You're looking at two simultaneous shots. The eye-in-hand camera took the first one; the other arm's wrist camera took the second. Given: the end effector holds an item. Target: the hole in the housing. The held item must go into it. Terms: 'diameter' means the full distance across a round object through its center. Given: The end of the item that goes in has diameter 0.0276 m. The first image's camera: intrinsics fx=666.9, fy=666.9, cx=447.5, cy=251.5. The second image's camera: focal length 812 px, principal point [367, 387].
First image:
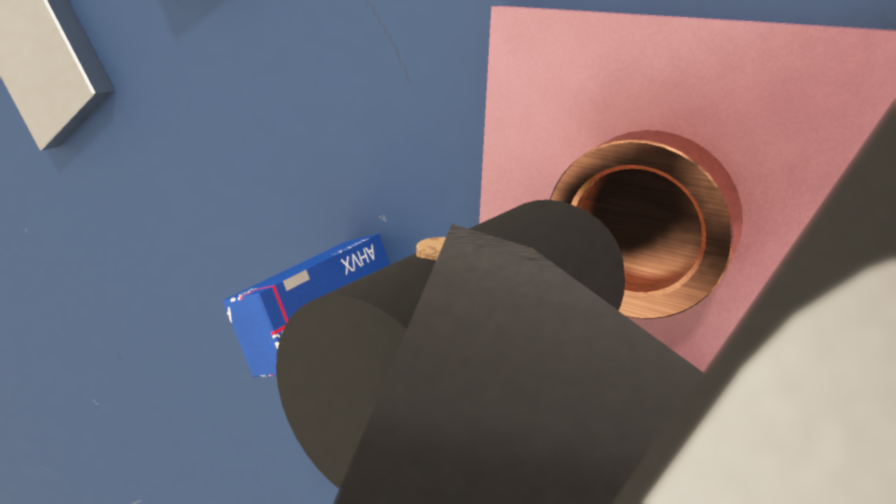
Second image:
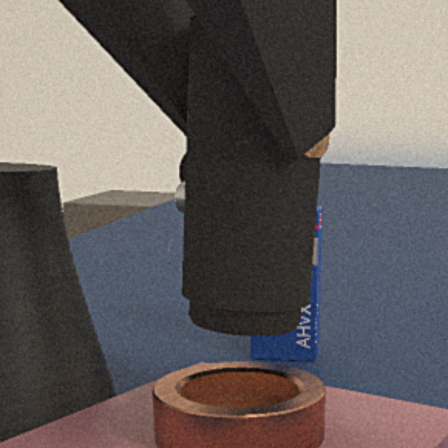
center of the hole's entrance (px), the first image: [632, 233]
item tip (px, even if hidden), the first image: [563, 264]
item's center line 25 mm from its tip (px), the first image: [510, 302]
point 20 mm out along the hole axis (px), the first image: [603, 263]
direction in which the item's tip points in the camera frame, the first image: [0.54, -0.26, 0.80]
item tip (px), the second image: [244, 322]
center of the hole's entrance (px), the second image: [240, 385]
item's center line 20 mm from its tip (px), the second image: [249, 242]
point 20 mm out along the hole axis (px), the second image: [239, 304]
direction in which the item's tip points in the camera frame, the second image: [-0.10, 0.95, 0.31]
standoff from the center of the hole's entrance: 12.7 mm
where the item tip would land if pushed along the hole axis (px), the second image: [245, 371]
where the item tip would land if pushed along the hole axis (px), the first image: [584, 246]
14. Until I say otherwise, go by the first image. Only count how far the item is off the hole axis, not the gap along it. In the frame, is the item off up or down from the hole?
down
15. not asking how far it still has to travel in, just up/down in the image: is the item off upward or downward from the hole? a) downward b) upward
a
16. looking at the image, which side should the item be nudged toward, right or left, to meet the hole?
right
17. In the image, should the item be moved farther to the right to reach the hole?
Yes
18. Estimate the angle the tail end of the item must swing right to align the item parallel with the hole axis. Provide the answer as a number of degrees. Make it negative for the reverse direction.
1.9
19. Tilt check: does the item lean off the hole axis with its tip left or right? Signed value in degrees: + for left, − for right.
-1.9
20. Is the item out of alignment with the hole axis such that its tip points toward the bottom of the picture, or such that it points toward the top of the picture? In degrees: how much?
2.9 degrees down
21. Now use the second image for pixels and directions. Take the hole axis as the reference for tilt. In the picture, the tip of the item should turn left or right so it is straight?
right
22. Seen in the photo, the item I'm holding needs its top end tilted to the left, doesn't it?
Yes
